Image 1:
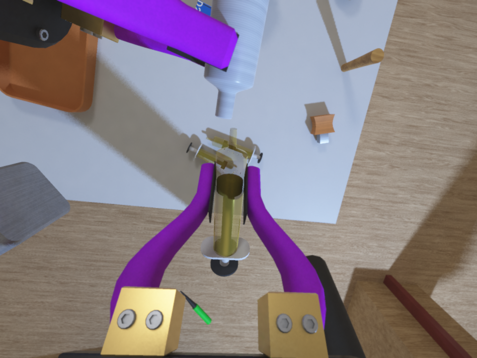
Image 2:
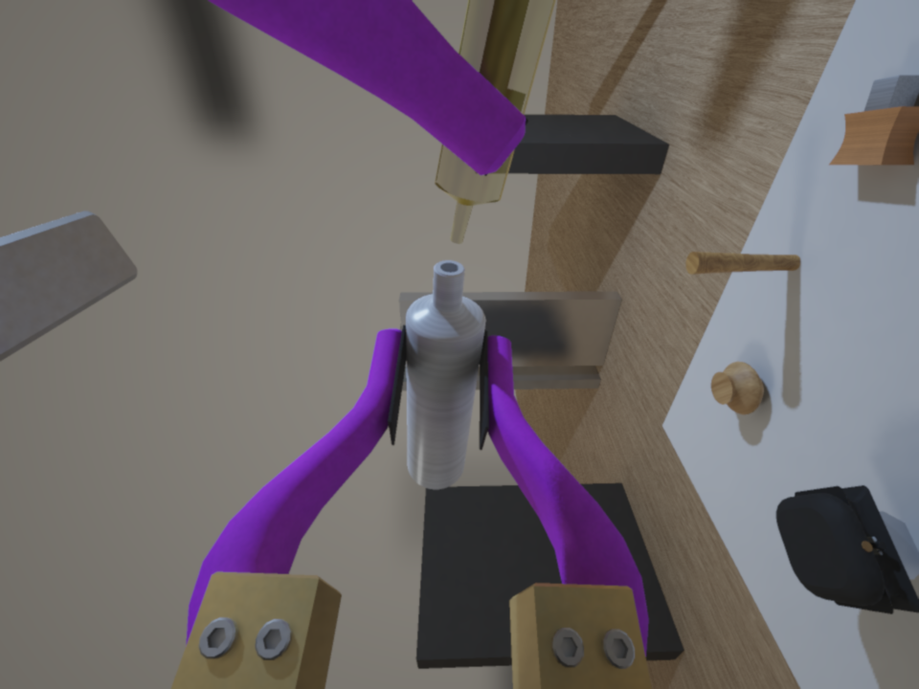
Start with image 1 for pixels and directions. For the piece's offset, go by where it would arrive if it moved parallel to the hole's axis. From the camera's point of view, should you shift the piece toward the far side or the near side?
The near side
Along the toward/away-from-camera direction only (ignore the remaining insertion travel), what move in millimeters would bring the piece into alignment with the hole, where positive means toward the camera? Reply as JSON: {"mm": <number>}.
{"mm": 1.4}
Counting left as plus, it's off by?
-5.4 mm
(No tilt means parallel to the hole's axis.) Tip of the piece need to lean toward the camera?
No
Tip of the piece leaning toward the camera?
Yes
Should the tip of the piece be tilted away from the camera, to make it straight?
Yes
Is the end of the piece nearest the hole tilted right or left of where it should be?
left
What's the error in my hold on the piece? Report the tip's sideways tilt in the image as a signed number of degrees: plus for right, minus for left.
-6°
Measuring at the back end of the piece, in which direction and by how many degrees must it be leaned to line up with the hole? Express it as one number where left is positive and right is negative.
+6°
